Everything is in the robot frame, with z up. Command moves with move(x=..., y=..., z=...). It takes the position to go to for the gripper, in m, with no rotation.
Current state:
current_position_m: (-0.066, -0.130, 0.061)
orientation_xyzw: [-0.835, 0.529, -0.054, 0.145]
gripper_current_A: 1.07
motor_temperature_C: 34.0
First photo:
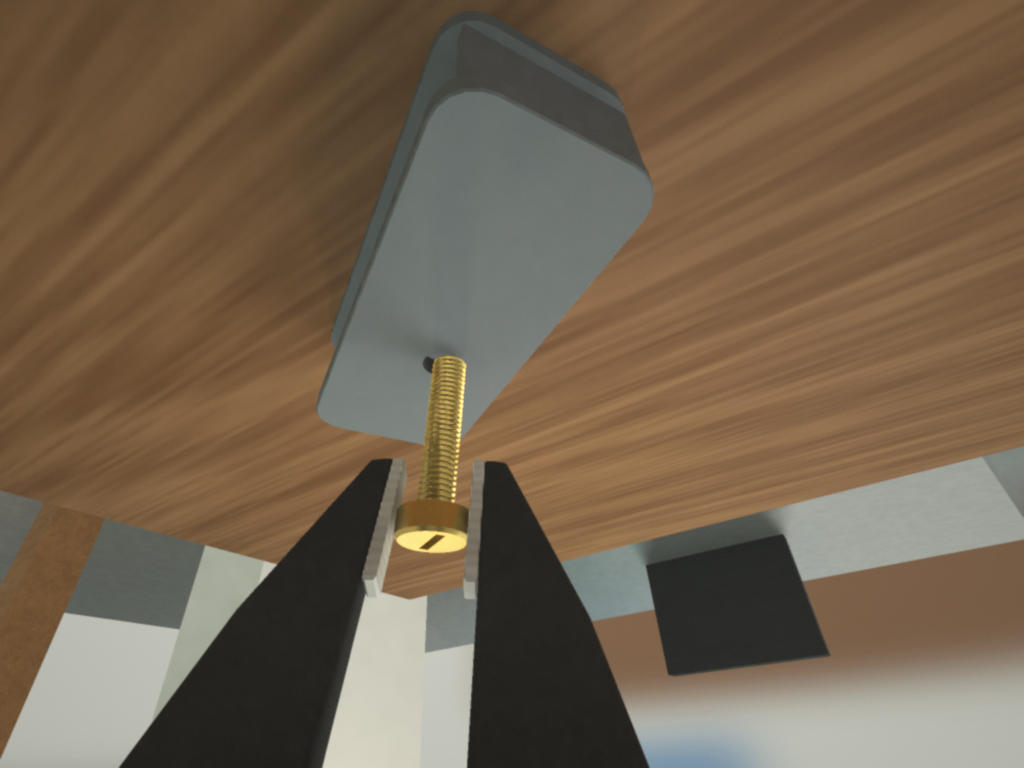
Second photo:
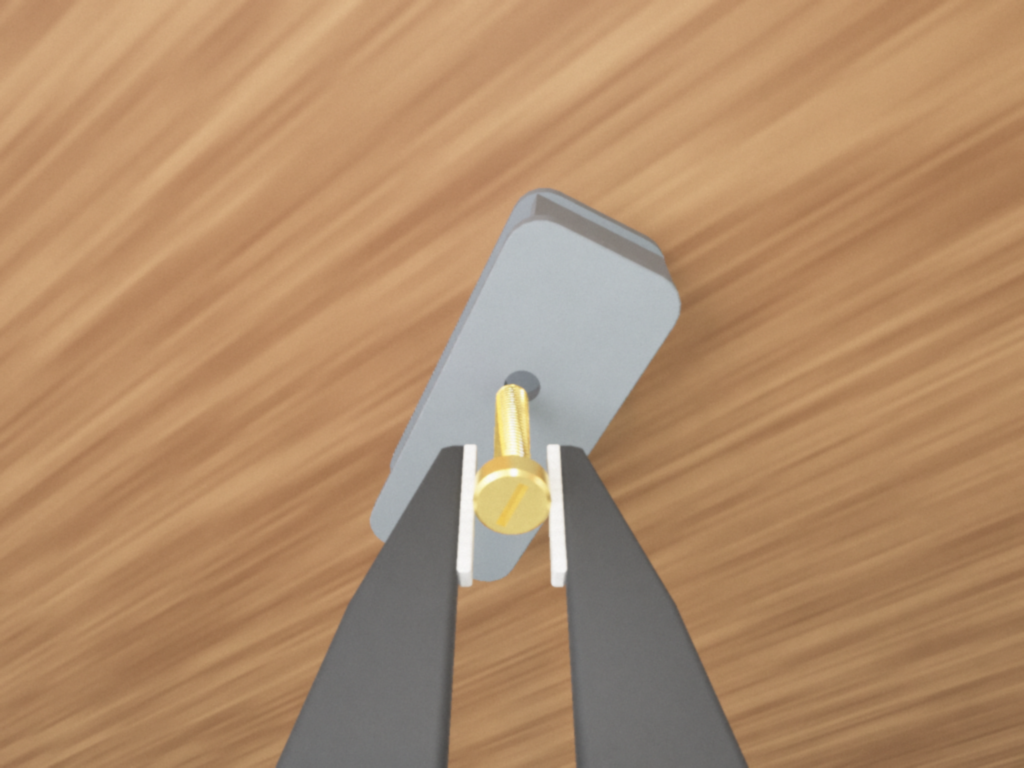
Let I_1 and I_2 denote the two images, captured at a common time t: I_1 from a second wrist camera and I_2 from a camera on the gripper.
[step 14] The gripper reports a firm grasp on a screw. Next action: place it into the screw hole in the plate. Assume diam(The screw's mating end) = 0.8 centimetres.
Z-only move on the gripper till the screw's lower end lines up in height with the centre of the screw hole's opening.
move(x=-0.066, y=-0.130, z=0.059)
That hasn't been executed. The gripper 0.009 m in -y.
move(x=-0.066, y=-0.139, z=0.061)
